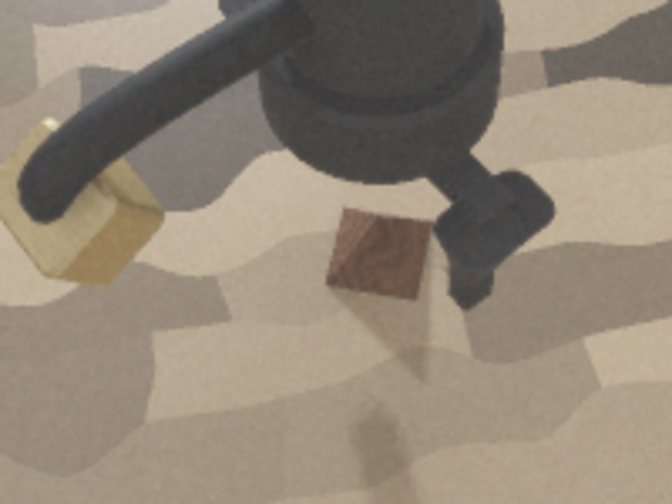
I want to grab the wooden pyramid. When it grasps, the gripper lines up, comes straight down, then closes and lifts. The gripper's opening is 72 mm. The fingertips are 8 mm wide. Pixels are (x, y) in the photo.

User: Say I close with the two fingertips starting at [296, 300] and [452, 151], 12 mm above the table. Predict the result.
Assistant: It slips out of the fingers as they lift.
